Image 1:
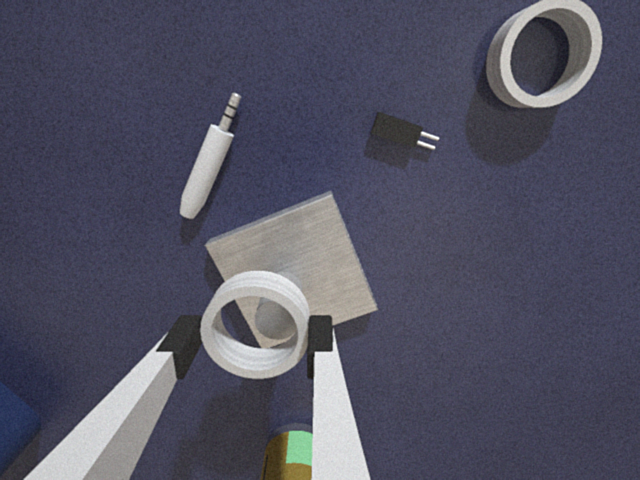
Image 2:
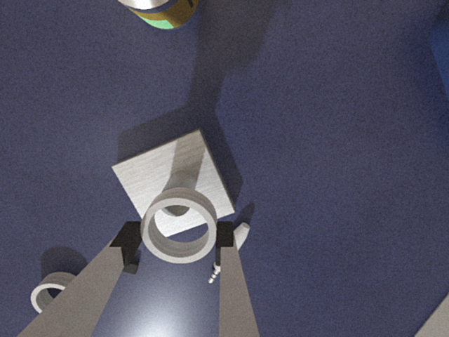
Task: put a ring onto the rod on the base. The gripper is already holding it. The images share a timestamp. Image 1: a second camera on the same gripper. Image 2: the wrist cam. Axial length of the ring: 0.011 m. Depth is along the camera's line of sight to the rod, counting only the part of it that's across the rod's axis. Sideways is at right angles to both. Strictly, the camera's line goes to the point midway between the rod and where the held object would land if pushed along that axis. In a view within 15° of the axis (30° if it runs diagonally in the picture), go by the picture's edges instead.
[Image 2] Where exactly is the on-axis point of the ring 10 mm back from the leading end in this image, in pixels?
(179, 230)
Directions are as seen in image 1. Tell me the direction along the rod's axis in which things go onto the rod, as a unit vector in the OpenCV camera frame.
[0.00, -0.33, 0.94]
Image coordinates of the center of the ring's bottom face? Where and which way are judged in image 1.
(260, 315)
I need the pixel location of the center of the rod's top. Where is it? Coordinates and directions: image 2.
(174, 202)
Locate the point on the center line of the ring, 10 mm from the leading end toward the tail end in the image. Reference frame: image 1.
(255, 332)
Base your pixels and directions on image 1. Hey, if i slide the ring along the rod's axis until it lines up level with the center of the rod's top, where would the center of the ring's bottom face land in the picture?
(263, 306)
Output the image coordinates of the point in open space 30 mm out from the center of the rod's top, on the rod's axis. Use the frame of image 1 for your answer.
(264, 380)
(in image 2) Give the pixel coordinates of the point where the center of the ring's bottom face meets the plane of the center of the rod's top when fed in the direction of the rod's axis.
(184, 212)
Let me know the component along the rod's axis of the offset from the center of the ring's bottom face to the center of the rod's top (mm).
5.8
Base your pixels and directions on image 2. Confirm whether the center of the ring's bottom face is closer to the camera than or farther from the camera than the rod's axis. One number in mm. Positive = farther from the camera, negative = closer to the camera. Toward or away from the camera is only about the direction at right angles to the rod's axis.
3.8
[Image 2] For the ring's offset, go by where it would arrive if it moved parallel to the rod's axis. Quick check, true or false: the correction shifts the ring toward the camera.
True
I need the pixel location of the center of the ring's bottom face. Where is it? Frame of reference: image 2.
(182, 218)
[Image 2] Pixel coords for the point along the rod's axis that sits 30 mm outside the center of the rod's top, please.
(159, 239)
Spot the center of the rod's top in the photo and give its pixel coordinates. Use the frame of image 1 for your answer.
(276, 320)
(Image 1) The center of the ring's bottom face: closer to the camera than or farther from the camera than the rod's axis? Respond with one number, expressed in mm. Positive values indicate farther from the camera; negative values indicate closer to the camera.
-4.4
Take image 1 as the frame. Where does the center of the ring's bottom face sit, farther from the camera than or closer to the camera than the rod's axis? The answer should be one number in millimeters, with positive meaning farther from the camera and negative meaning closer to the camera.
-4.4
